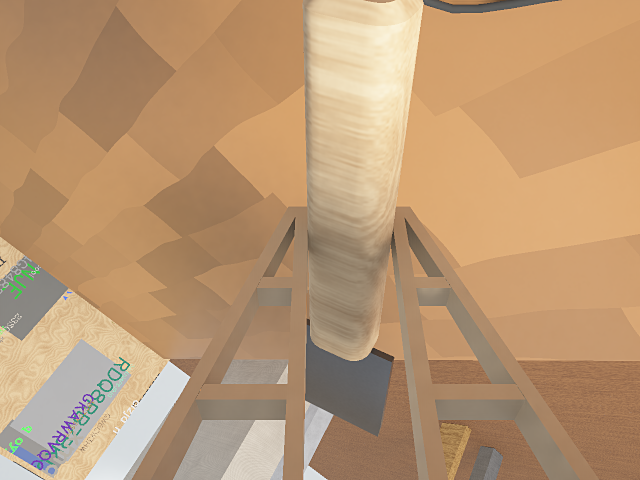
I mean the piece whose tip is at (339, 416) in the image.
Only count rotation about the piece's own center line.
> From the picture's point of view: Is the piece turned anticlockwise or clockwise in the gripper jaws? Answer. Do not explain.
clockwise

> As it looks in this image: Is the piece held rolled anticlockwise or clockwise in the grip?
clockwise
